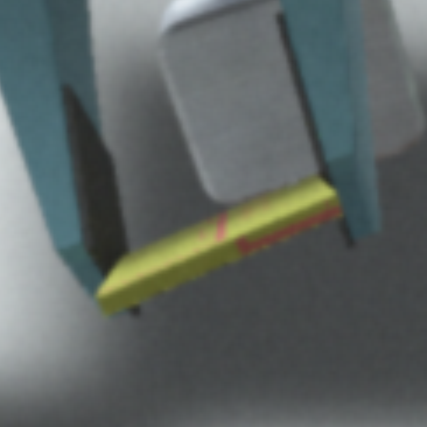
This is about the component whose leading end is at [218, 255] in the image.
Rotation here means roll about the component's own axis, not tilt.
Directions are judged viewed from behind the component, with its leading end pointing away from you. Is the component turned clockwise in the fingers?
yes
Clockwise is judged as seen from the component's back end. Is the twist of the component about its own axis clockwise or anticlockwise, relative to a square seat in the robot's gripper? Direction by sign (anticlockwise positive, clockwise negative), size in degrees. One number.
-5
